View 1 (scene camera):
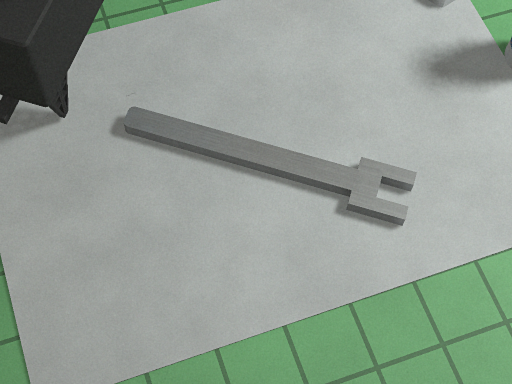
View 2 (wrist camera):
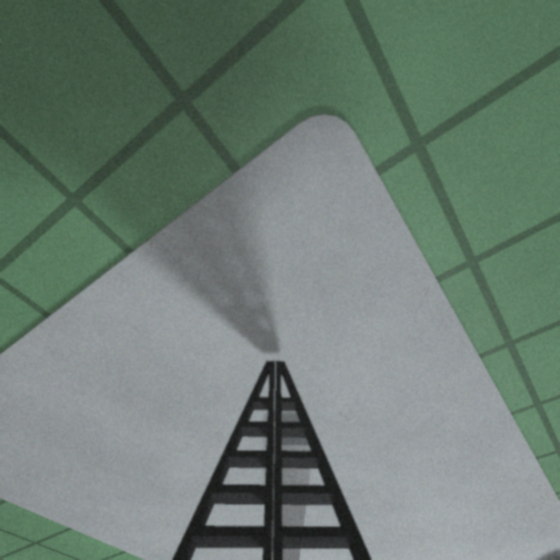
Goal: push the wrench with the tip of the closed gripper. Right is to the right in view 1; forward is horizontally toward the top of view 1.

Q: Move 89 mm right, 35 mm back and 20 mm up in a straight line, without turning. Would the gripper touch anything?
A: No.
